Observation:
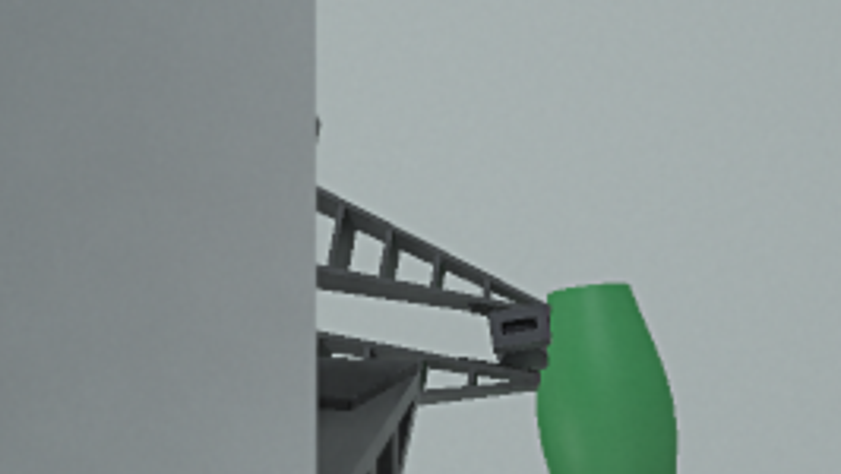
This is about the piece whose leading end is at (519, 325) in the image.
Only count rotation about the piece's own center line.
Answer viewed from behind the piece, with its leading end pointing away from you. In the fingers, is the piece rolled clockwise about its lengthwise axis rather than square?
yes
